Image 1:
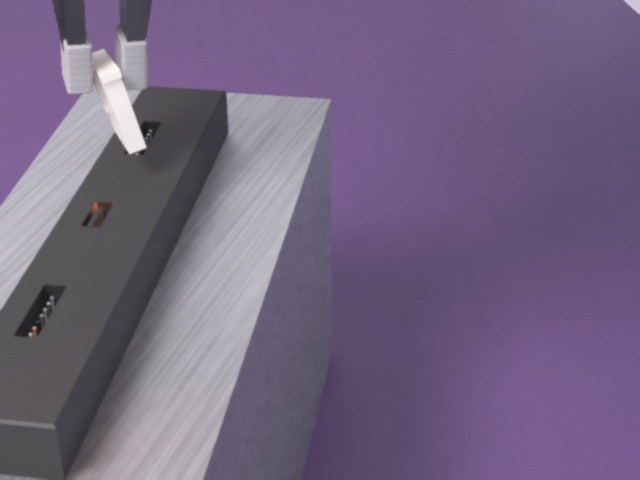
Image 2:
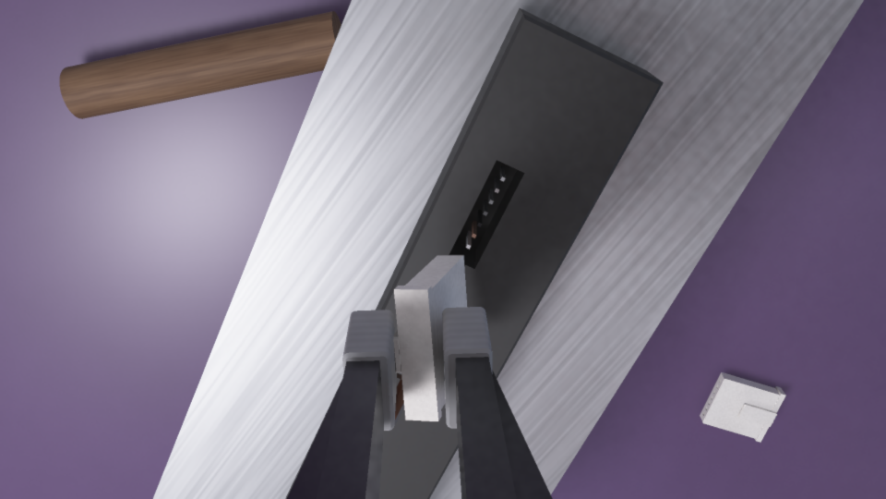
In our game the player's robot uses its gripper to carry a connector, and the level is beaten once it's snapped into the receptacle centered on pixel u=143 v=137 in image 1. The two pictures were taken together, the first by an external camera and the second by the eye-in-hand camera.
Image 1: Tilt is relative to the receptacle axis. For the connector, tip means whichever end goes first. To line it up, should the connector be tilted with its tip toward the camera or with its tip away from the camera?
Tilt it 5° with its tip away from the camera.
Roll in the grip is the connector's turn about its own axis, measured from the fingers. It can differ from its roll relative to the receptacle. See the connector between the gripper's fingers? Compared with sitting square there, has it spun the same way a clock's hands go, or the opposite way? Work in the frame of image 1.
It has spun the opposite way to a clock's hands, by 3°.
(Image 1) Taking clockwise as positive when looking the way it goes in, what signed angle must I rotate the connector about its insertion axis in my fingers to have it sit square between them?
3°
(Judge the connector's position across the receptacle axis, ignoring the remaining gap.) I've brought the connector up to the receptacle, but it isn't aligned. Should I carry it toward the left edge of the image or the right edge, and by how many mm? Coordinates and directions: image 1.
The right edge, 3.8 mm
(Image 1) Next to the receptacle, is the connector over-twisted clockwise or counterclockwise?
counterclockwise
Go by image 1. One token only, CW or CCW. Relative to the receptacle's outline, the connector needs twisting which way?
CW
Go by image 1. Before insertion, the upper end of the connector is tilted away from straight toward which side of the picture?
Left
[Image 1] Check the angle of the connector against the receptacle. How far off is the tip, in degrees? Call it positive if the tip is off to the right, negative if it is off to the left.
+13°
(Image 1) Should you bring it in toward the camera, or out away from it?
Out away from it
